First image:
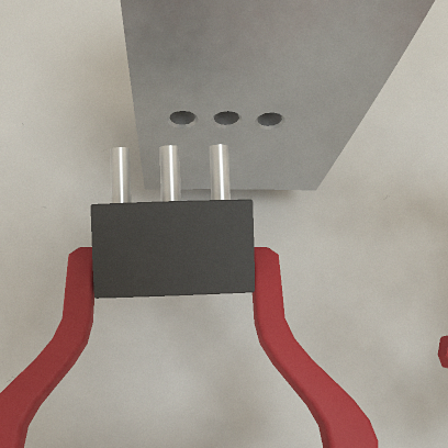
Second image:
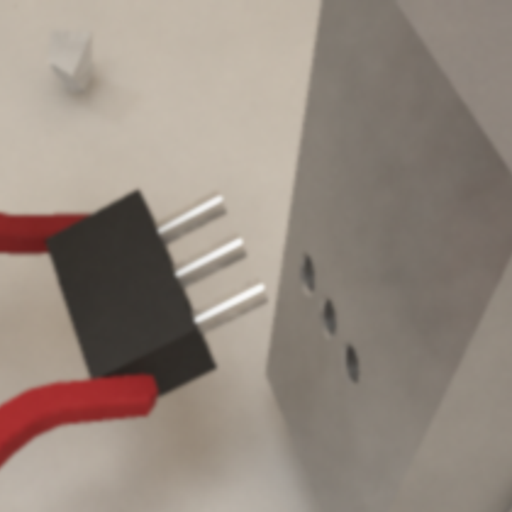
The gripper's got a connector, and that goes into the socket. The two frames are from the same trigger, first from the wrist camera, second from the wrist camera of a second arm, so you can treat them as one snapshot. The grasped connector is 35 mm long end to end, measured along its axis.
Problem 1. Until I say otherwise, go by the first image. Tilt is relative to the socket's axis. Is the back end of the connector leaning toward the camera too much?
No

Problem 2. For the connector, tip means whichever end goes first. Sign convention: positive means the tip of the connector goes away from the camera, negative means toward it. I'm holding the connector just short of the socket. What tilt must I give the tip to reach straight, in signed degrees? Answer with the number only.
21

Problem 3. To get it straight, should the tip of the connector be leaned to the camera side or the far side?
Lean it 21° to the far side.

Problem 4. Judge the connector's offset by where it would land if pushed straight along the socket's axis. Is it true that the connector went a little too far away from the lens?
No

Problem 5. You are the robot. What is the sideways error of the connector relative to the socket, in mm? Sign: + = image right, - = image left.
-15 mm

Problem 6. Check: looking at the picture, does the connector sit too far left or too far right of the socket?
Too far left
